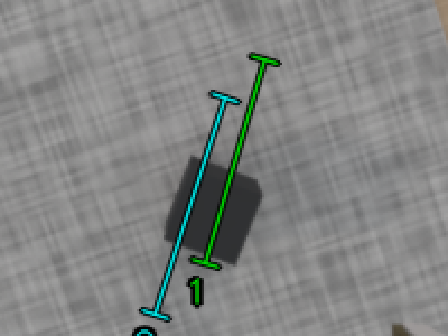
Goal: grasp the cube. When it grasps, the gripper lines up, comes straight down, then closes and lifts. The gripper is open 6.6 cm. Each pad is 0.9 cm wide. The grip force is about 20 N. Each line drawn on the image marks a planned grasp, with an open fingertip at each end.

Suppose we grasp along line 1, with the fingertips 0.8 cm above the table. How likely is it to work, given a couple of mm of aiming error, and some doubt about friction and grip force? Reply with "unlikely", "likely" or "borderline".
likely
